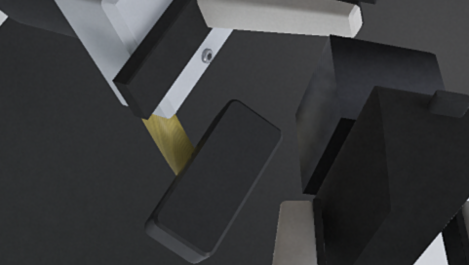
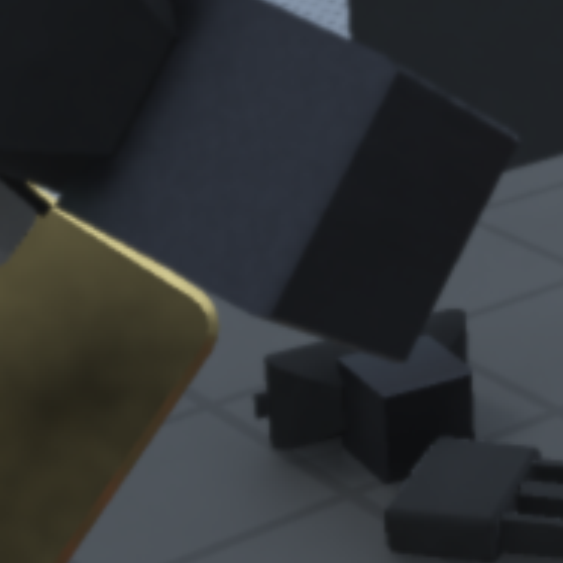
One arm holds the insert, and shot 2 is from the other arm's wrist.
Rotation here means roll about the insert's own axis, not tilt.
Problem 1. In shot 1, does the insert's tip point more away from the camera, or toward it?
Away

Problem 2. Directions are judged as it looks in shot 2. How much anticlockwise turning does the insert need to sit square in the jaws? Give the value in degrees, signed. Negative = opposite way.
-14
